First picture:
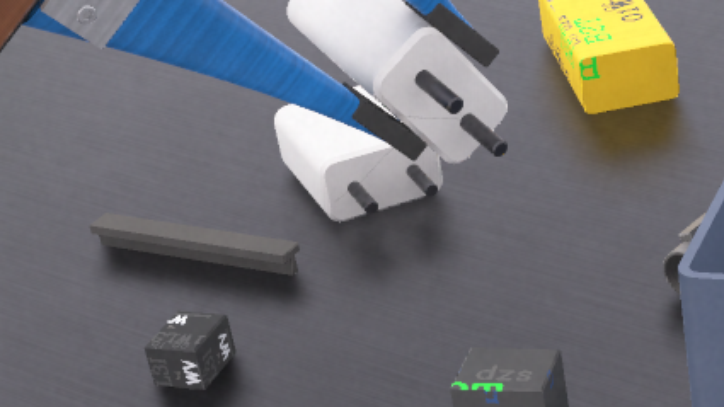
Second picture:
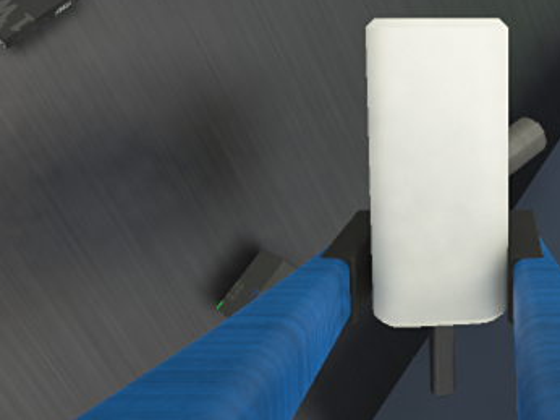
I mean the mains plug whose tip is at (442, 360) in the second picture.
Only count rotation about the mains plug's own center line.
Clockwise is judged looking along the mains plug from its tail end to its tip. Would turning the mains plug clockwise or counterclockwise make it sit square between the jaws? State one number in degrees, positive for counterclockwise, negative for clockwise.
-6
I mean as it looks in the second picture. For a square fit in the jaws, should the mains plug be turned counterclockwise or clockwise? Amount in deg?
6° clockwise
